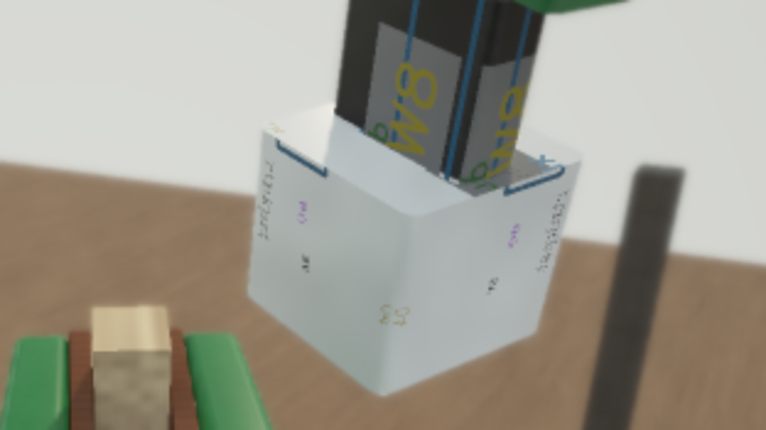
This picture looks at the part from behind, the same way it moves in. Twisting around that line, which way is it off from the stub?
Counterclockwise.

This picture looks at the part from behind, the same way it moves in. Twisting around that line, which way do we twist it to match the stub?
Clockwise.

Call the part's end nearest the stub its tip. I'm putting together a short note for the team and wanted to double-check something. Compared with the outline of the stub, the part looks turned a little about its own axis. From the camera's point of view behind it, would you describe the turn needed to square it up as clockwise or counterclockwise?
Clockwise

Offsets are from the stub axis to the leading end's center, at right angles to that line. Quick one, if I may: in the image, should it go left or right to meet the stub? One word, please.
left

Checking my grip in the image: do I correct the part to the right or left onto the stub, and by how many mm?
Left, 21.5 mm

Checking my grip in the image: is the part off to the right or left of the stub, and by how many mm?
Right, 21.5 mm
